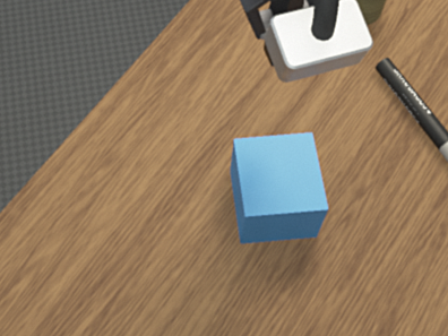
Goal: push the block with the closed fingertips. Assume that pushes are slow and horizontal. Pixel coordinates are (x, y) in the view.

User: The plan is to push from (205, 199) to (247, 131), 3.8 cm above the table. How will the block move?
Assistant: It slides, and turns clockwise by about 25° (seen from above).
